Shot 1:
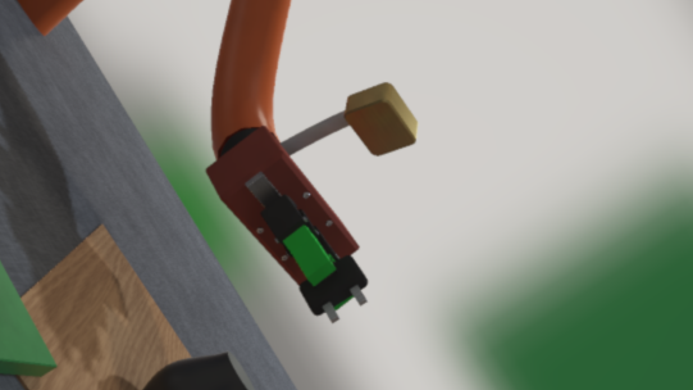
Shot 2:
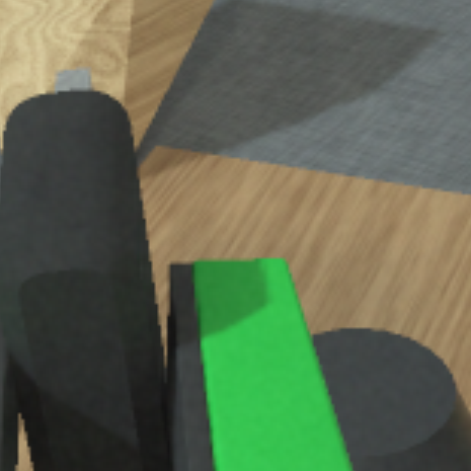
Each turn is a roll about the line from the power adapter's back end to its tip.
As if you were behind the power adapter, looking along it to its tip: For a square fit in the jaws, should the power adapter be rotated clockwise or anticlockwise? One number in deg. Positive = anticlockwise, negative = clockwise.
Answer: -7
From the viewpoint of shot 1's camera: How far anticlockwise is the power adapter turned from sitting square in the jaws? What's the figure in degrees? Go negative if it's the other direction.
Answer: -7
